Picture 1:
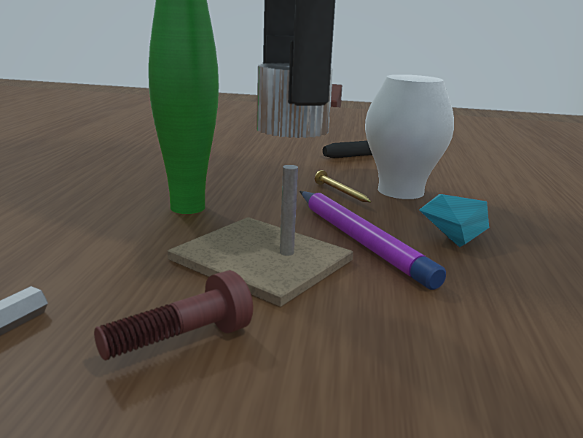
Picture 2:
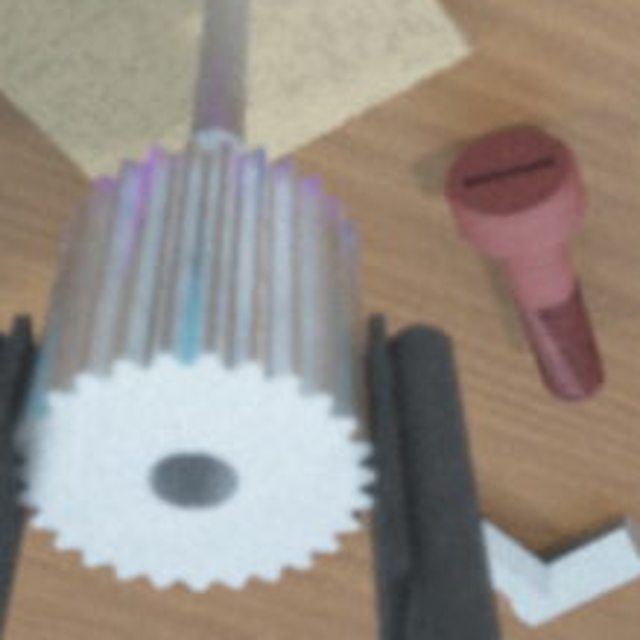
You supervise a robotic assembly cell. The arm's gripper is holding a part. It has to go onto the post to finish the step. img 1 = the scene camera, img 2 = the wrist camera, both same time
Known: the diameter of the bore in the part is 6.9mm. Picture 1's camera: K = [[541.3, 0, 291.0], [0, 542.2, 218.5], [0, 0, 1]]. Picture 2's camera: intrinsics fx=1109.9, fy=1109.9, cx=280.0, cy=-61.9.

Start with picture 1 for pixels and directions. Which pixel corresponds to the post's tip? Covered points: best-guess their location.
(290, 166)

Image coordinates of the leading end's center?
(292, 130)

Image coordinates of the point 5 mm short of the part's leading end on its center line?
(293, 116)

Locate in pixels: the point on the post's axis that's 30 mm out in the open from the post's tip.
(293, 86)

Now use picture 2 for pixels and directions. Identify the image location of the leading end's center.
(212, 255)

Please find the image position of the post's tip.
(215, 152)

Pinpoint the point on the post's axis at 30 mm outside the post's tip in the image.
(195, 401)

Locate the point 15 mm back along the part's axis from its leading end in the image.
(200, 393)

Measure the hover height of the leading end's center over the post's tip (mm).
14

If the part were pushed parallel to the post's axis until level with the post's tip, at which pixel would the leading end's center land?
(219, 152)

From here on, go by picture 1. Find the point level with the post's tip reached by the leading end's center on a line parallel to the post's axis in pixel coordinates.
(290, 167)
